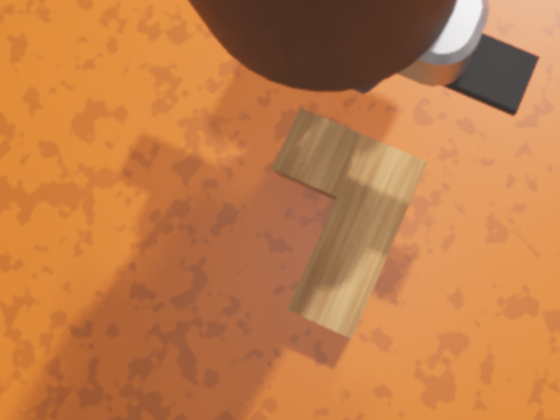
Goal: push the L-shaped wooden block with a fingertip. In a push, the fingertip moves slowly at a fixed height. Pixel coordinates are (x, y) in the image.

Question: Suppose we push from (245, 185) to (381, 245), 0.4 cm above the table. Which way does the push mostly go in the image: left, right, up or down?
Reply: right

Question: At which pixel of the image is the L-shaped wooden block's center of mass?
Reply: (348, 212)

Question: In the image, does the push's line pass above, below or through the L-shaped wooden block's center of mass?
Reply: Below it

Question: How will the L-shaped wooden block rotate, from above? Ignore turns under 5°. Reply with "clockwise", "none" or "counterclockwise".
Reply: counterclockwise
